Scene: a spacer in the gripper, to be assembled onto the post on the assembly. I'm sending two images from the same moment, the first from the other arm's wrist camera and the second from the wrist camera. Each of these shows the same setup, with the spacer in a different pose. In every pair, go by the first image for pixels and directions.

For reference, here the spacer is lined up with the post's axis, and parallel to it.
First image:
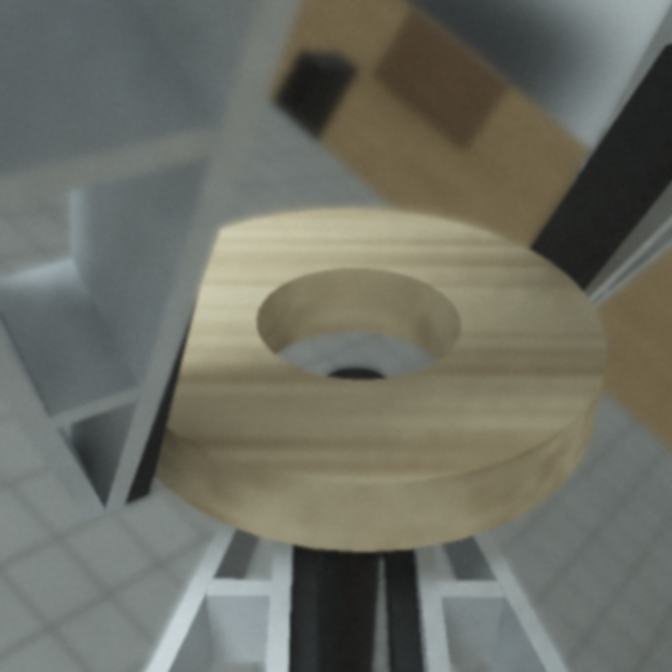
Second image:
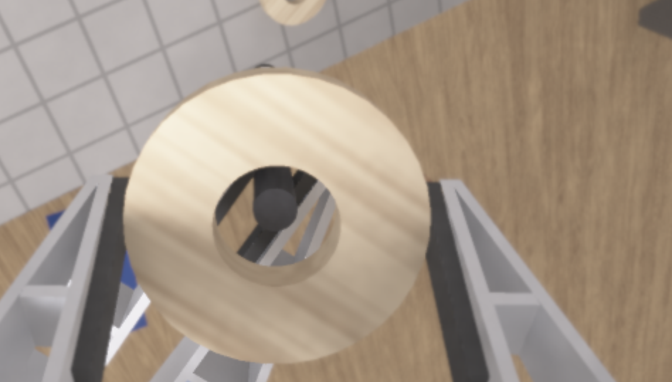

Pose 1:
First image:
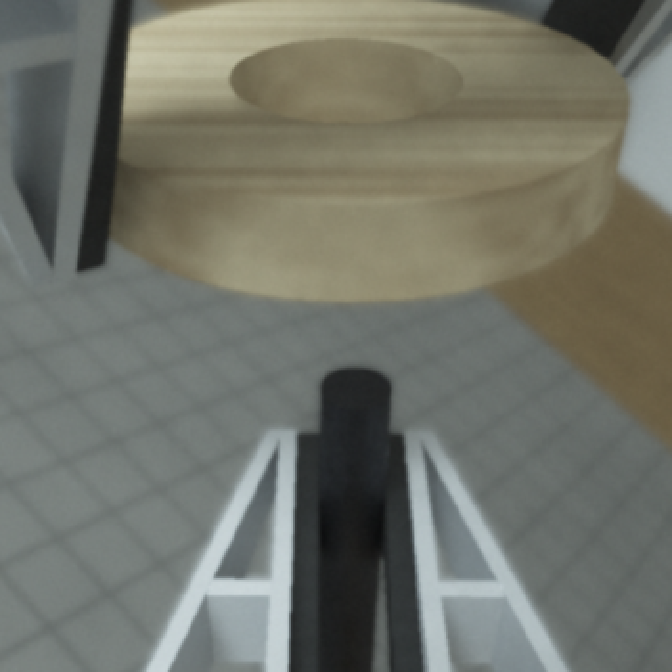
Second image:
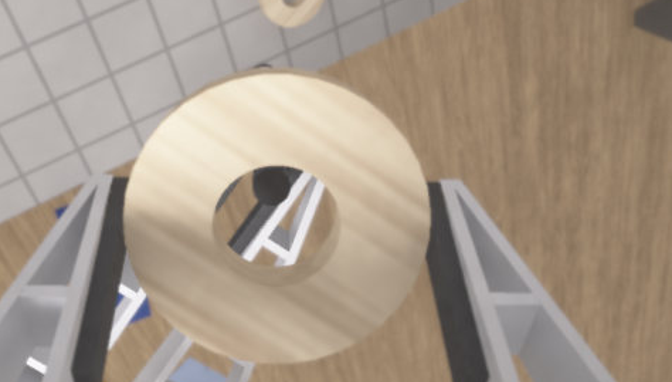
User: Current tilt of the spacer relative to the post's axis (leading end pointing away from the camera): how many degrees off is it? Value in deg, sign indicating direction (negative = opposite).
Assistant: 0
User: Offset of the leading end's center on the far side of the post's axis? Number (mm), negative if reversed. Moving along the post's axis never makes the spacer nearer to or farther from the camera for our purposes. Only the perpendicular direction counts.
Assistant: 2.2
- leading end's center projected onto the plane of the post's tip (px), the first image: (339, 371)

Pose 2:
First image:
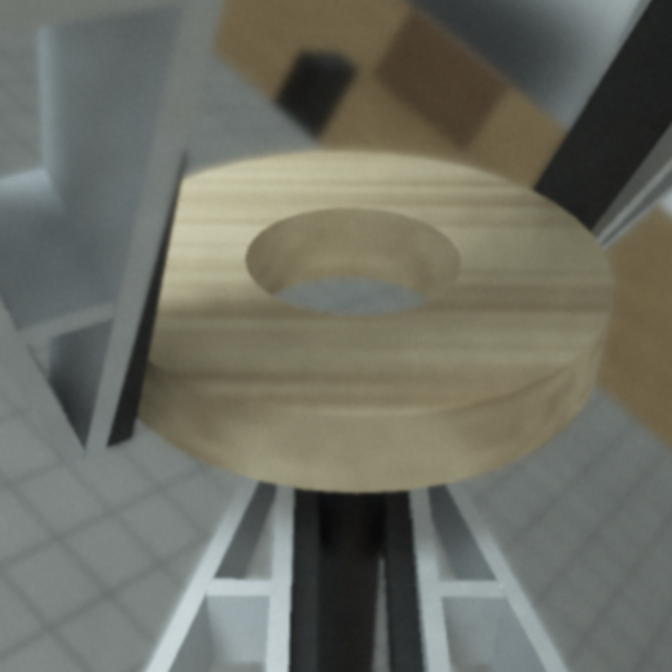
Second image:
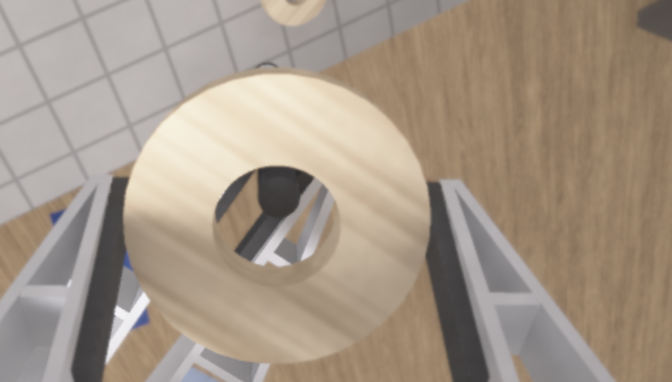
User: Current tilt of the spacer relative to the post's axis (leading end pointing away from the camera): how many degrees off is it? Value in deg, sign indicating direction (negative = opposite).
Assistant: 0
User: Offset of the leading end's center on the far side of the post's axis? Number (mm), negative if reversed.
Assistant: -0.3
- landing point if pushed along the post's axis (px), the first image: (348, 389)
